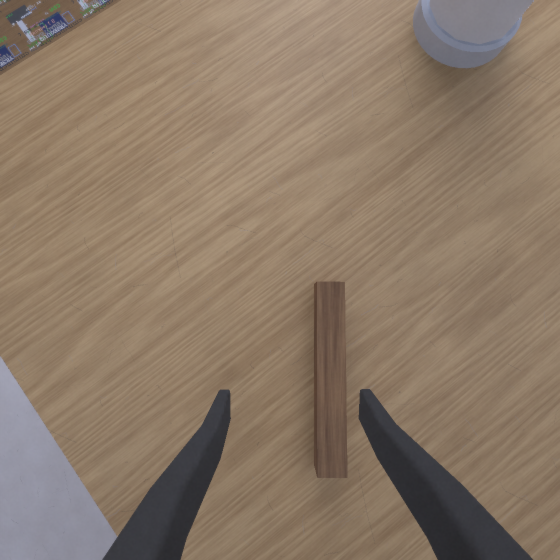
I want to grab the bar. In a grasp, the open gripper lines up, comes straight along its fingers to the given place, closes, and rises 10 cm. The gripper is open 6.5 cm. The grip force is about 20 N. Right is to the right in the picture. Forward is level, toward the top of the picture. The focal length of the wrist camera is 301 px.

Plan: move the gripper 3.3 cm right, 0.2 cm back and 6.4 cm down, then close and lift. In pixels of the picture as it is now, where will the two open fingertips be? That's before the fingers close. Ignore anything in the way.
(289, 382) and (379, 381)

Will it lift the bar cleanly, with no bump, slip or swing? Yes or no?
No

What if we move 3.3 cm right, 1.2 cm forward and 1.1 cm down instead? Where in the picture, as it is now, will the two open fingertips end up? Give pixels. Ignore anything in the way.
(294, 376) and (412, 376)

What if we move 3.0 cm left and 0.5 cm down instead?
(173, 402) and (298, 402)

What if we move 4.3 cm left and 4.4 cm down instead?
(174, 385) and (275, 385)

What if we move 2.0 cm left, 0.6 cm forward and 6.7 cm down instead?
(217, 369) and (306, 368)
